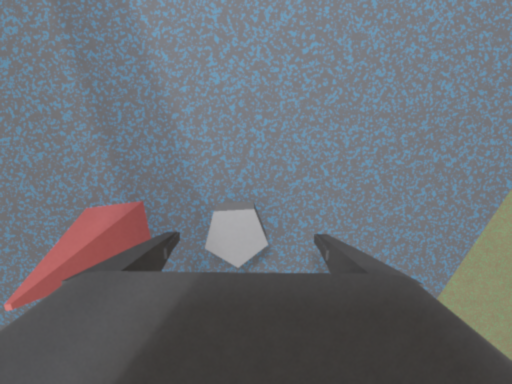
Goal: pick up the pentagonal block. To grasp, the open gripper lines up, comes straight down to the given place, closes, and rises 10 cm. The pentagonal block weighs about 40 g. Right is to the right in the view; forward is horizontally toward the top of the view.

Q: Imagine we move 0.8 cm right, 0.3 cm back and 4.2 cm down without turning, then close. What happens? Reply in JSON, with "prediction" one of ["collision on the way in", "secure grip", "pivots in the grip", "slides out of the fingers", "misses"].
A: {"prediction": "secure grip"}

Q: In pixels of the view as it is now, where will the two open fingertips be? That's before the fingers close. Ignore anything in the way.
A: [203, 221] and [310, 223]

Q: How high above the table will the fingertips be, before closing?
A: 1.2 cm

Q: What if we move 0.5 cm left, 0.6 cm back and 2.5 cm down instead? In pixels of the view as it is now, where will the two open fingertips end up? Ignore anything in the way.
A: [182, 231] and [298, 233]
